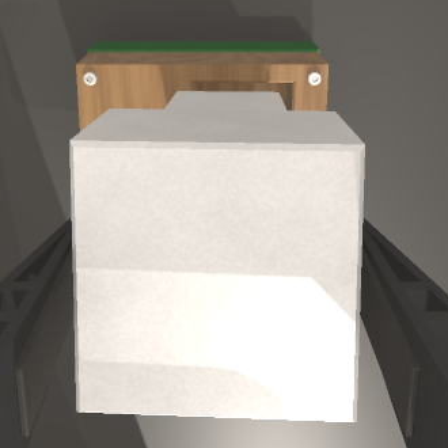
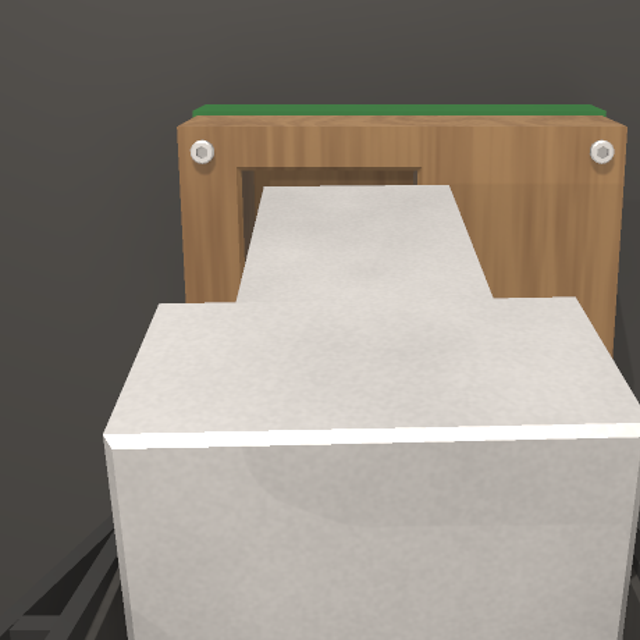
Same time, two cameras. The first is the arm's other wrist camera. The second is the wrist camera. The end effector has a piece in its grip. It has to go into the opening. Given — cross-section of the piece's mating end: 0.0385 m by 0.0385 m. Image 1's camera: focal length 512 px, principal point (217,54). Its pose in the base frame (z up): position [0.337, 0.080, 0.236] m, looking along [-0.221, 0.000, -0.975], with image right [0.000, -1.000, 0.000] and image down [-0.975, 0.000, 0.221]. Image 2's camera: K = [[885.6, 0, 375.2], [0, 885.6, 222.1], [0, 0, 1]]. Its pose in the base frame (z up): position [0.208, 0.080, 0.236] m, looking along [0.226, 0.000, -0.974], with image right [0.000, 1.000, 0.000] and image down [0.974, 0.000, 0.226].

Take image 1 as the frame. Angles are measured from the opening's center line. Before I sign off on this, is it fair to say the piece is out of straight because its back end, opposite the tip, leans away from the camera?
No
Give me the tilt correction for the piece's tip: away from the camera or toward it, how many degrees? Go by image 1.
Toward the camera, 7.5°
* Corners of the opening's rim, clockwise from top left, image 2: (240,171), (417,171), (415,338), (246,338)
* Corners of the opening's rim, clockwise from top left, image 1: (193,83), (293,83), (290,175), (194,175)
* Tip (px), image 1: (227,141)
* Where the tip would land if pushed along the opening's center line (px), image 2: (358,256)
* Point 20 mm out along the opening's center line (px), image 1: (245,150)
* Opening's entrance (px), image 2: (330,256)
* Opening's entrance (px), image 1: (242,130)
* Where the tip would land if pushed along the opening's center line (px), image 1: (227,130)
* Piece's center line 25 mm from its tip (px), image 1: (225,160)
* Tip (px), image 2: (357,270)
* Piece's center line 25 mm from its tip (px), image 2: (360,323)
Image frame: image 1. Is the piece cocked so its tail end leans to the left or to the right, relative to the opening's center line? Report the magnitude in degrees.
1.8° left
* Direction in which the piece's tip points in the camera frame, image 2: [-0.04, -0.35, 0.94]
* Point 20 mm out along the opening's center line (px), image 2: (325,282)
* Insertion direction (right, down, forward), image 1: [0.00, -0.22, 0.98]
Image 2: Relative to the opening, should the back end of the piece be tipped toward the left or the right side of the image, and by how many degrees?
Toward the left side, 3.4 degrees
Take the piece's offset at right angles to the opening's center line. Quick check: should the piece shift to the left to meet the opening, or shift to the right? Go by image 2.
It should shift to the left.
